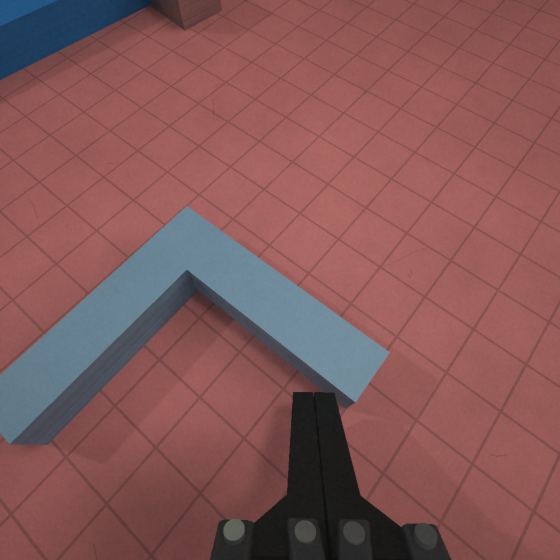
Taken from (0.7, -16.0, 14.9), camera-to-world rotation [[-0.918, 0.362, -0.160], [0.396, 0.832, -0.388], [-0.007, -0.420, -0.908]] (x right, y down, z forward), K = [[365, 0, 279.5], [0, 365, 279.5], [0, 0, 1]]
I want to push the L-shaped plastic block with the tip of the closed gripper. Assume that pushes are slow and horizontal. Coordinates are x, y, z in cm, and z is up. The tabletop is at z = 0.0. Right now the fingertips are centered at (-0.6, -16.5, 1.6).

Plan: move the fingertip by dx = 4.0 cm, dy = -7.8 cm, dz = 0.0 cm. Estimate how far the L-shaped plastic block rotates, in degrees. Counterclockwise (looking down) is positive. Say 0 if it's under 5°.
0

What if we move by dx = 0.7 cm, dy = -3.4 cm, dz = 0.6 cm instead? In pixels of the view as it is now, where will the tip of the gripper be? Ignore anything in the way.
(256, 329)
